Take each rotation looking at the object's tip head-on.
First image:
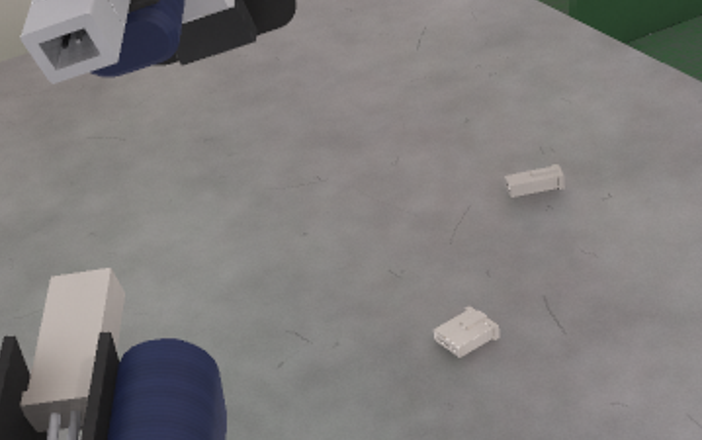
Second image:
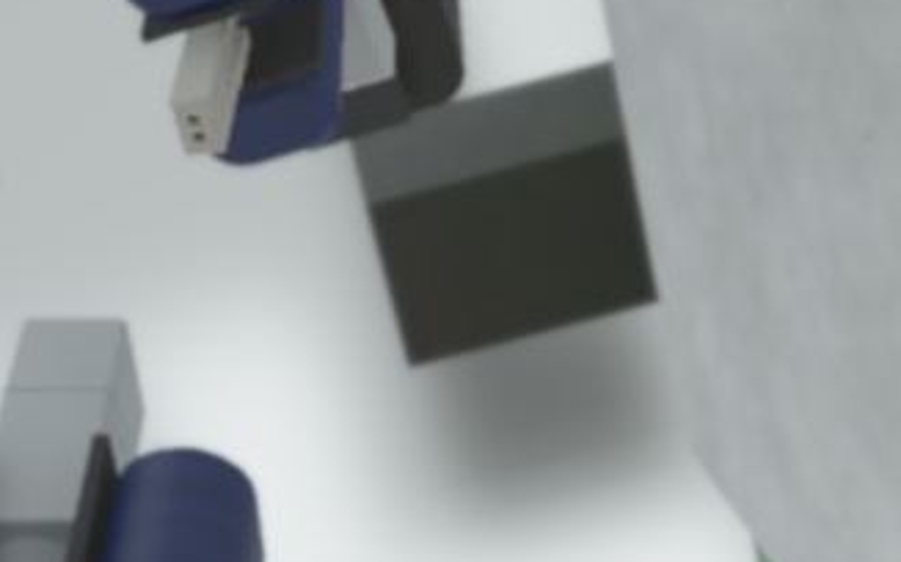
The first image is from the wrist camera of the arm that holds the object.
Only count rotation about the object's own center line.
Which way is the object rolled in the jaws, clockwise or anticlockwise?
Clockwise
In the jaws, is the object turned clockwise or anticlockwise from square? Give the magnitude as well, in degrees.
10° clockwise
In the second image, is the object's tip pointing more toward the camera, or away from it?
Toward
